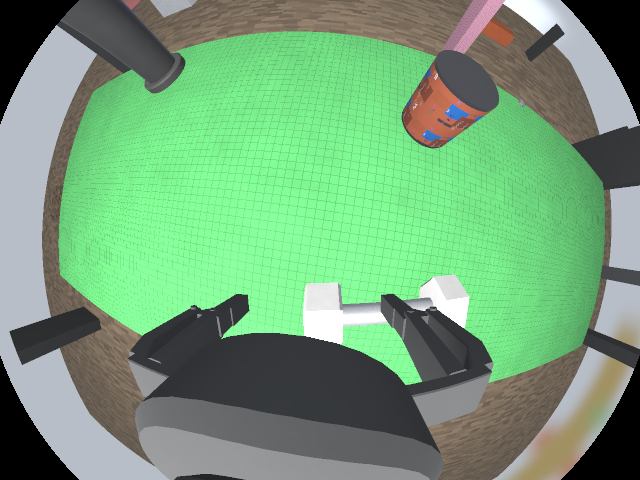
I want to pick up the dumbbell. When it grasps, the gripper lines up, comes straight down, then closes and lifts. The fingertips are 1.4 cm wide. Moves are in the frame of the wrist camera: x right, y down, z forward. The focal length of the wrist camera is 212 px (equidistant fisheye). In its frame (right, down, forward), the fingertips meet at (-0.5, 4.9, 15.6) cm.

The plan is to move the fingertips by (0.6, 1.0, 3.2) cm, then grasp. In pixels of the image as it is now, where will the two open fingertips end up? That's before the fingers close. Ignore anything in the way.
(266, 303) and (377, 302)

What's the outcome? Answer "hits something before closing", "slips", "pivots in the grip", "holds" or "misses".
slips

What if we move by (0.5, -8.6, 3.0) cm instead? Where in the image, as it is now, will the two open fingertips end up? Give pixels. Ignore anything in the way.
(263, 201) and (377, 199)

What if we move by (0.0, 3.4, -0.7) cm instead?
(249, 343) and (379, 344)

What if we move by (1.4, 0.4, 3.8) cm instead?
(275, 295) and (383, 294)

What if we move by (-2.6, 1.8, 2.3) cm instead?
(232, 312) and (344, 315)

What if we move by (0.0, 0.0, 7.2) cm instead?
(269, 284) and (362, 284)

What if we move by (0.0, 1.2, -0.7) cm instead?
(246, 319) and (382, 320)

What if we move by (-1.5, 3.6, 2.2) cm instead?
(243, 330) and (354, 333)
